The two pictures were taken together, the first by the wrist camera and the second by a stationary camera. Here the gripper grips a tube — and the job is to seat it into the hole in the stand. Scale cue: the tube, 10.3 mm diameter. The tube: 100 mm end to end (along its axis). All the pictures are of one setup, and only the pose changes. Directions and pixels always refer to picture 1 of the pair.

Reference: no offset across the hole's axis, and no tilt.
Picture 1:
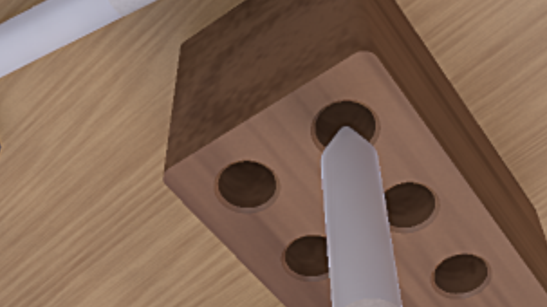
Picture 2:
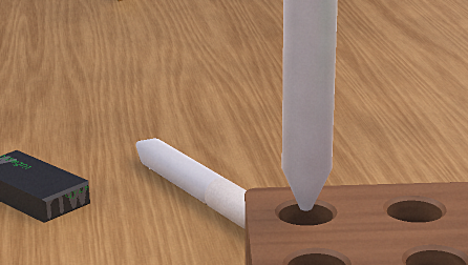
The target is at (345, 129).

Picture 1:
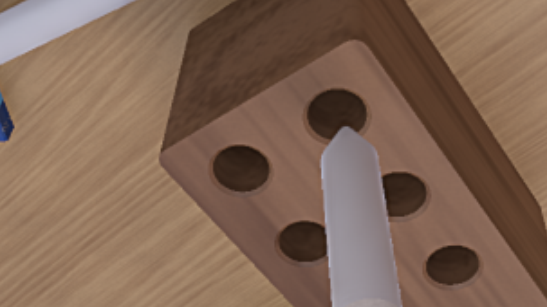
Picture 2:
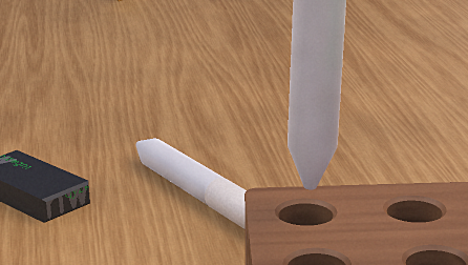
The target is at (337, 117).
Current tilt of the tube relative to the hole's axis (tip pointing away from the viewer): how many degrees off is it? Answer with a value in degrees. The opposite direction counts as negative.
0

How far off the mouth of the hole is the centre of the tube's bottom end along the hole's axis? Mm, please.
5.0 mm

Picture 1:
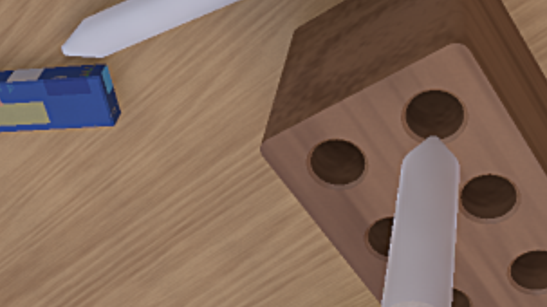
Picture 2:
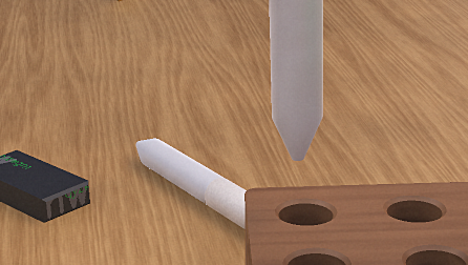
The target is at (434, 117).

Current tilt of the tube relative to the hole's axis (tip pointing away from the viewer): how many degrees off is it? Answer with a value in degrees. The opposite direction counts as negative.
1

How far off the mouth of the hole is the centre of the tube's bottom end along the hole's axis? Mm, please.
11.7 mm

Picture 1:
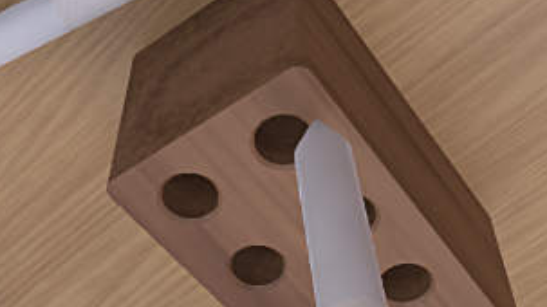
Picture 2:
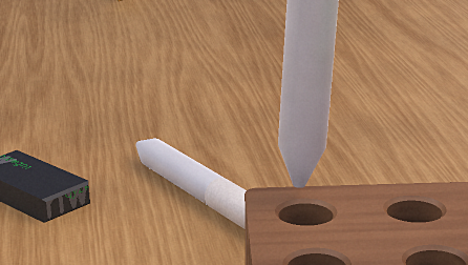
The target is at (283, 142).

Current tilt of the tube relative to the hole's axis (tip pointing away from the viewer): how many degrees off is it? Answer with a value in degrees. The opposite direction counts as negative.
-2

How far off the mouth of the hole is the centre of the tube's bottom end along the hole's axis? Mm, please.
2.3 mm

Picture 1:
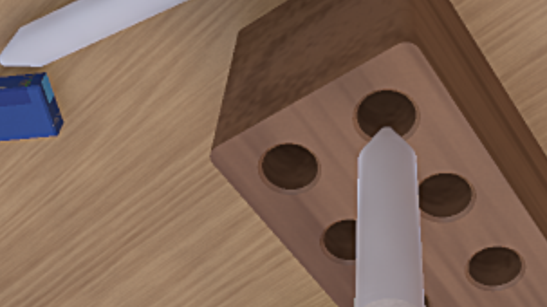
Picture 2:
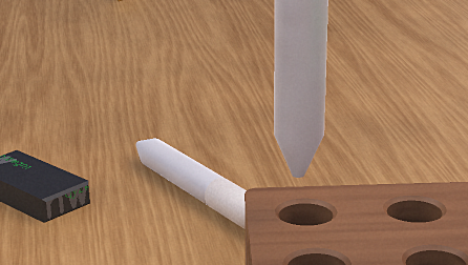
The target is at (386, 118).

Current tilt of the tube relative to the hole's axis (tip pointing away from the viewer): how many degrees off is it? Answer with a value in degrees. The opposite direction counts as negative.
0

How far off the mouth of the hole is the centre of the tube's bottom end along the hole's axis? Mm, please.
8.0 mm

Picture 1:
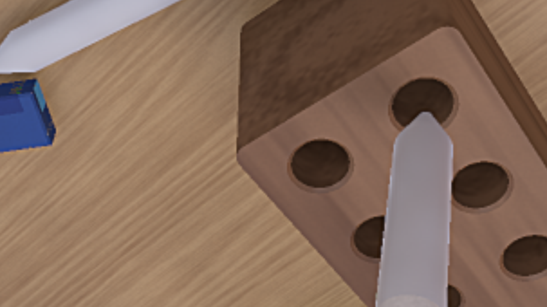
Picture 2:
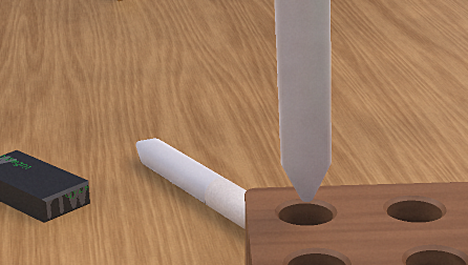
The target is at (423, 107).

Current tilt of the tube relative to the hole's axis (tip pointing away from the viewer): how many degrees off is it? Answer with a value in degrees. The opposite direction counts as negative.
0

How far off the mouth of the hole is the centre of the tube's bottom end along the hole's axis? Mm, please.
3.1 mm
